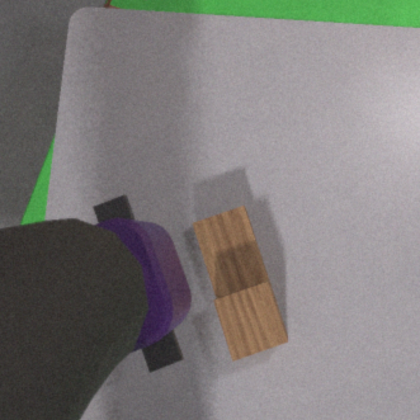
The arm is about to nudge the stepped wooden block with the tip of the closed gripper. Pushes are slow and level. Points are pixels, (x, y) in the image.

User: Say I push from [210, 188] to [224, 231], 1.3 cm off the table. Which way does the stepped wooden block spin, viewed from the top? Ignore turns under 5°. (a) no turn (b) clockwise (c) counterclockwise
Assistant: a
